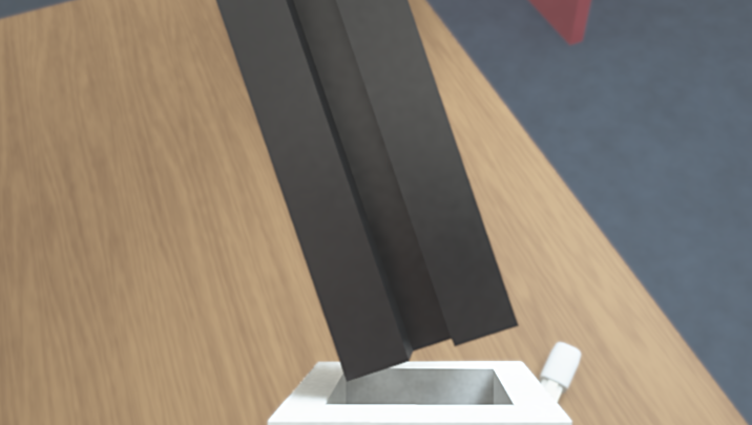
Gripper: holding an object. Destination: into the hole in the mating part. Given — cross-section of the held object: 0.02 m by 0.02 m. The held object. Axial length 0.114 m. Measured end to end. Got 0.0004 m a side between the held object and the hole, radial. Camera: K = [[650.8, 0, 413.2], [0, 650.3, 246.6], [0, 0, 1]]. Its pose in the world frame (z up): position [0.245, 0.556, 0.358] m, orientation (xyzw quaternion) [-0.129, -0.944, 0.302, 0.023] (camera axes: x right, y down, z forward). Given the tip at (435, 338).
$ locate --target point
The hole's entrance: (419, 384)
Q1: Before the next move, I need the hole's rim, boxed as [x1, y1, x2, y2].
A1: [324, 368, 515, 405]

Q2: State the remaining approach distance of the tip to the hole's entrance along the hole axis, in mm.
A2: 6 mm

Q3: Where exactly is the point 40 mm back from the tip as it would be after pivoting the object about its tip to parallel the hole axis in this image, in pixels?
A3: (435, 17)

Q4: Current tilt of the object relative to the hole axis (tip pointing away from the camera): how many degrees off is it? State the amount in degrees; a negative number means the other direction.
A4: 0

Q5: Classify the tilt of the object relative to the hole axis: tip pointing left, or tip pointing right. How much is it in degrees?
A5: Right, 19°

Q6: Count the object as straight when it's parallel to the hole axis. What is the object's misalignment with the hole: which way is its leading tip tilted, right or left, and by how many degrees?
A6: Right, 19 degrees

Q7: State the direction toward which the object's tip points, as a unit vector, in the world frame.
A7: [-0.10, 0.82, -0.56]

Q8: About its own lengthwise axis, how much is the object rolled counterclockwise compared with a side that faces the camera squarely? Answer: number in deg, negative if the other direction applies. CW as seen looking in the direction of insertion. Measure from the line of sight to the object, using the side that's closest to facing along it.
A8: -6

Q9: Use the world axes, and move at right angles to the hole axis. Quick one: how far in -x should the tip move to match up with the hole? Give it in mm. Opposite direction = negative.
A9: -2

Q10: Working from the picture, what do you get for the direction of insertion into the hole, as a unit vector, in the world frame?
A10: [0.23, 0.78, -0.58]

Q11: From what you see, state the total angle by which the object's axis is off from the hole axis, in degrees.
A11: 19°
